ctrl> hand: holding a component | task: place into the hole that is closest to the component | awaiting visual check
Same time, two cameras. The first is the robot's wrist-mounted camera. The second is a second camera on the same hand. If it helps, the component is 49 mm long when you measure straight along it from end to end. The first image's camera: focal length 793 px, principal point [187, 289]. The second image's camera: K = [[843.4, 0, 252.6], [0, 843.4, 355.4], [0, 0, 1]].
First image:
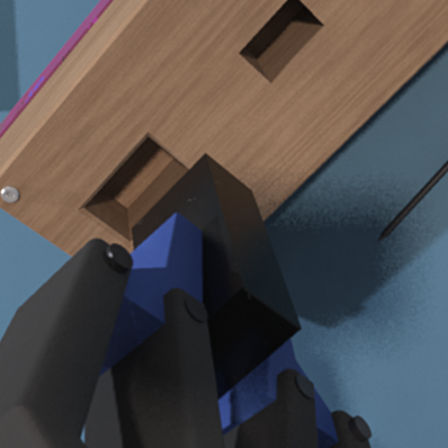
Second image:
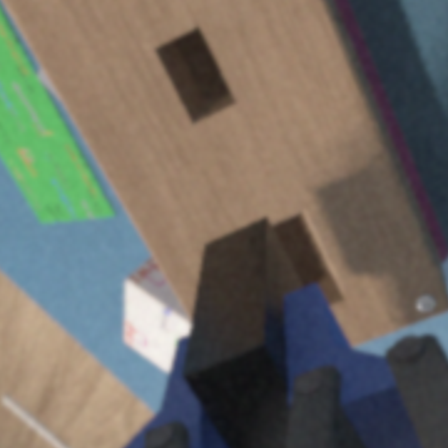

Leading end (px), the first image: [191, 209]
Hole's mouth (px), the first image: [139, 192]
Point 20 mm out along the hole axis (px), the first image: [143, 229]
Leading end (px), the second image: [261, 277]
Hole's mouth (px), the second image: [294, 271]
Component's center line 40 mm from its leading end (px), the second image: [257, 386]
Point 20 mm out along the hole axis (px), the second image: [291, 309]
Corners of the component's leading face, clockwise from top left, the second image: [204, 243], [267, 215], [316, 310], [256, 334]
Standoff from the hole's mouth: 3.10 cm
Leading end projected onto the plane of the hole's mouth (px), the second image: [270, 220]
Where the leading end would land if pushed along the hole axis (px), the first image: [177, 153]

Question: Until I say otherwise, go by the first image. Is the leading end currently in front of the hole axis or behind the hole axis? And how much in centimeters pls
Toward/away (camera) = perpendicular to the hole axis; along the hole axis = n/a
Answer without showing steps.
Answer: In front, 0.90 cm

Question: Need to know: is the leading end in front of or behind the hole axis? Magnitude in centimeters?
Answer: In front, 0.90 cm

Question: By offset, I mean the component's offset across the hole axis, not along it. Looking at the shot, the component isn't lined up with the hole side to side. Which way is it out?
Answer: Right

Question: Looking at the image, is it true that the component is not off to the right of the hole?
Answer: No

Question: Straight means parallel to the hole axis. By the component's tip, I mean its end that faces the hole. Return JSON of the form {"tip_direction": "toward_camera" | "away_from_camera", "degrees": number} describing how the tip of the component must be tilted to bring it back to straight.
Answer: {"tip_direction": "away_from_camera", "degrees": 3}

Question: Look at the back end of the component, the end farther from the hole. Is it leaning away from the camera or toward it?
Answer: Away

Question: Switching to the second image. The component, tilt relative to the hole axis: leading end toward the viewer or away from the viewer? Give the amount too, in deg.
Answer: Toward, 1 degree

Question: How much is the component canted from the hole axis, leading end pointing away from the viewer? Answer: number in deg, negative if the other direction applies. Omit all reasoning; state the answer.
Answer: -1
